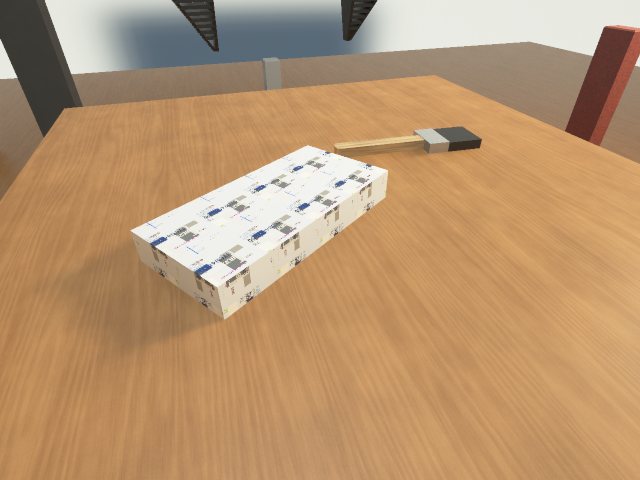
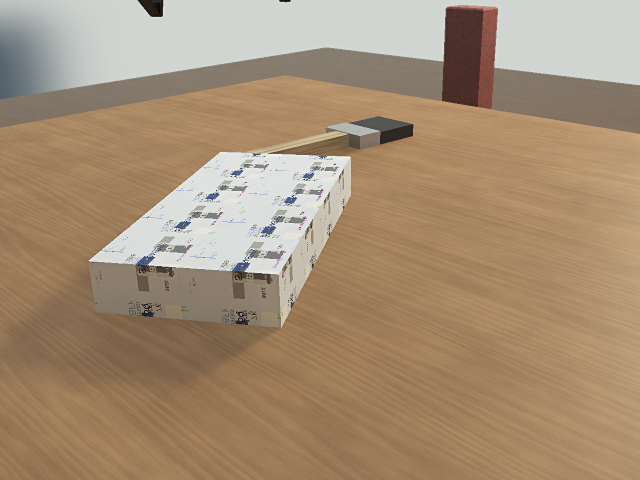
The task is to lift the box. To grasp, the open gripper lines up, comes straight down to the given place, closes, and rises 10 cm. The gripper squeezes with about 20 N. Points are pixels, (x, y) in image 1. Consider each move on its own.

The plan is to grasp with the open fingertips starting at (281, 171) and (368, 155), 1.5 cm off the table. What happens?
A finger hits the box on the way in.

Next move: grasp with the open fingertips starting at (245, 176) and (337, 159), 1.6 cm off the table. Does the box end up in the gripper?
No.
